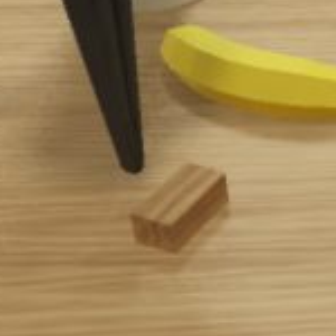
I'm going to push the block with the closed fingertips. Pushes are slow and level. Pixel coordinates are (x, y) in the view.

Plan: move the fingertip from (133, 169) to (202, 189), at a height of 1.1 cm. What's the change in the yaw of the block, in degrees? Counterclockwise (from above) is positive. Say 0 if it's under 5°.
-38

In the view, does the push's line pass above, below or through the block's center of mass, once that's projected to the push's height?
Above it

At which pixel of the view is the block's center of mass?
(181, 206)
